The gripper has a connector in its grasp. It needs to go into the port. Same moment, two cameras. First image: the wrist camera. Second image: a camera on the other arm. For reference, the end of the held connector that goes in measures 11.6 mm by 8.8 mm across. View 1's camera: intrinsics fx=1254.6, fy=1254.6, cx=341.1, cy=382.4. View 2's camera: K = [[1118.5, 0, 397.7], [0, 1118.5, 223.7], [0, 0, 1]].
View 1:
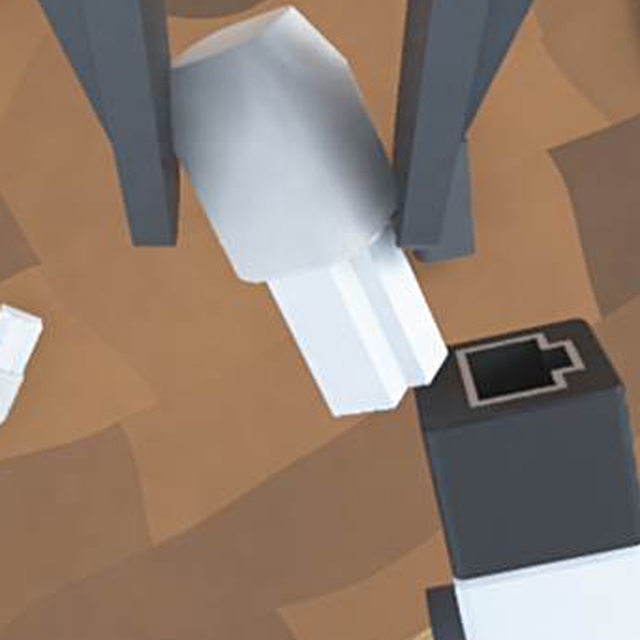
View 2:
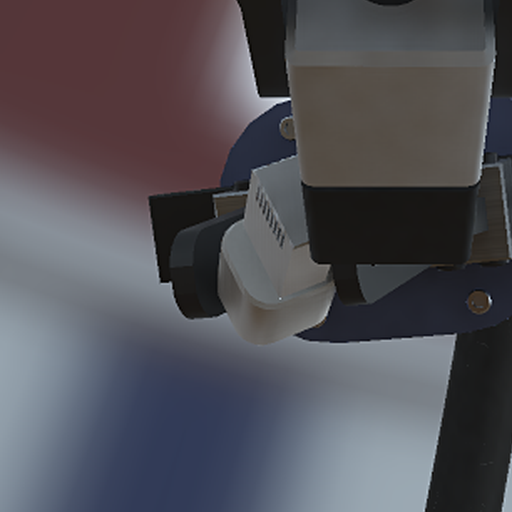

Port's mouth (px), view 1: (508, 368)
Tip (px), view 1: (388, 377)
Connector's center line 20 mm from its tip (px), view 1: (300, 190)
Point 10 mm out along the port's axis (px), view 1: (490, 269)
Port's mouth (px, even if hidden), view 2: (390, 195)
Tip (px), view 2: (297, 199)
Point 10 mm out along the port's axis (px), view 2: (390, 237)
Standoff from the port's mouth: 2 mm
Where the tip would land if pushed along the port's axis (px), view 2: (295, 191)
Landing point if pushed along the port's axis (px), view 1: (392, 395)
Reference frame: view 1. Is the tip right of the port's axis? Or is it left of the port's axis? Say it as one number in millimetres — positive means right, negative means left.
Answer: -11
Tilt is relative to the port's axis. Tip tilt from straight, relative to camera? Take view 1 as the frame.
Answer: 4° away from the camera.
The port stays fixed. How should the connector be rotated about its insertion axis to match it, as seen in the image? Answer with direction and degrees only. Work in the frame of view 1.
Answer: counterclockwise 28 degrees
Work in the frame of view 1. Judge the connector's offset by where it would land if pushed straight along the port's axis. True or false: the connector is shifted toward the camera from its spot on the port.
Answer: True
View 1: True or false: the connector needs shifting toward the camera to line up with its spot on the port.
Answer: False
